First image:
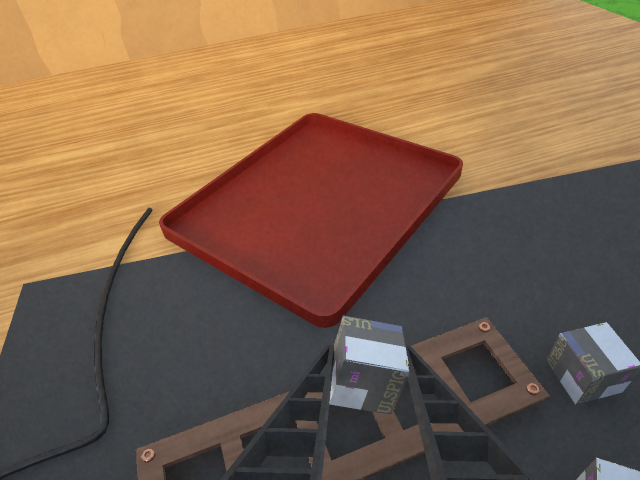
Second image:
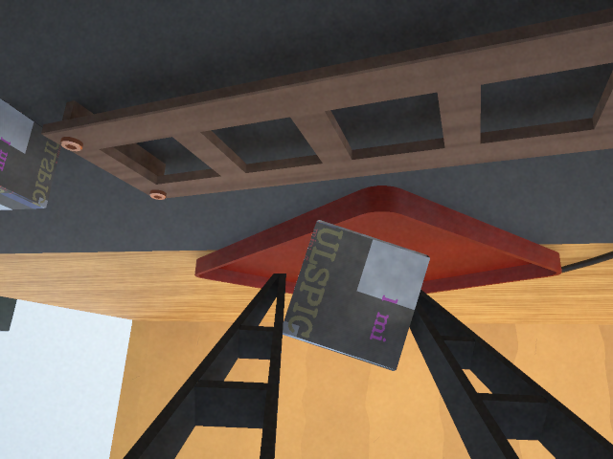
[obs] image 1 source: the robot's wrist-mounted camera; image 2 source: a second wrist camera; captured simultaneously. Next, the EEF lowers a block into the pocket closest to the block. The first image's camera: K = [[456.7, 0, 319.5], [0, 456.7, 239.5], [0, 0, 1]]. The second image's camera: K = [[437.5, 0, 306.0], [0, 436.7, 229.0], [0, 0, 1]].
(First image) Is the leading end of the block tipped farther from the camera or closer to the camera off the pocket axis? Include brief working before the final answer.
Leading end at x=358, y=385
20 mm back along its center line: x=371, y=350
If it were straight, that would be at x=358, y=359
The difference has a component of 10.1 px farther from the camera
At about 2.27 px/mm, that's 10.1 / 2.27 = 4.4 mm
Its rear end leans asin(4.4 / 20) = 13° that way, so its leading end points closer to the camera
So: Closer

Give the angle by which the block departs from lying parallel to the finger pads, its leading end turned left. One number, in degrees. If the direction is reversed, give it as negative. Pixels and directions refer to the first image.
15

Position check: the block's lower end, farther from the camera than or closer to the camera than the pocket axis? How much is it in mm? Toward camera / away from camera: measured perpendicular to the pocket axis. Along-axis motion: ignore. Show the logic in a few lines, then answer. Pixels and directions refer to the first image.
The first image: leading end at x=358, y=385, pocket at x=347, y=422
The second image: leading end at x=365, y=241, pocket at x=388, y=130
Let g be the gap along the axis, d the offset away from the first image's camera, and s the offset to the right in the first image
s ≈ 5.4 mm
In the first image it looks 14.0 mm out along the axis: 0.41 g + 0.91 d - 0.03 s = 14.0
In the second image it looks 25.2 mm out along the axis: 0.86 g + 0.5 d - 0.11 s = 25.2
Solving: g = 28.4 mm, d = 2.8 mm
So: Farther, 2.8 mm

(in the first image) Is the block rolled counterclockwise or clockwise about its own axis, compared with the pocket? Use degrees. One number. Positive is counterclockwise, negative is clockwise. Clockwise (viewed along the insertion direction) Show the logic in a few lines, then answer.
Across its leading end, its midline runs from x=330, y=380 to x=386, y=390
Matched to the pocket, that would run from x=332, y=389 to x=383, y=380
So it's rolled about 23° clockwise
So: -23

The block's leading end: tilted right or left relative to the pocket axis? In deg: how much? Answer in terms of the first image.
Left, 15 deg

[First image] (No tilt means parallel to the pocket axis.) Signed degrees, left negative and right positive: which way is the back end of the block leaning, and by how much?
+15°
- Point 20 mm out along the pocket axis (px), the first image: x=346, y=401
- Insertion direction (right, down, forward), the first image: [0.06, 0.72, 0.69]
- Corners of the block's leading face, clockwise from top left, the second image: x=319, y=219, x=428, y=255, x=401, y=257, x=315, y=229
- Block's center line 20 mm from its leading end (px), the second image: x=339, y=322
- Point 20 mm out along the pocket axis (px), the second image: x=389, y=204
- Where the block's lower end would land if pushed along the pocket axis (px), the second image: x=365, y=135
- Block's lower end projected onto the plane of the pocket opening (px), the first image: x=359, y=416
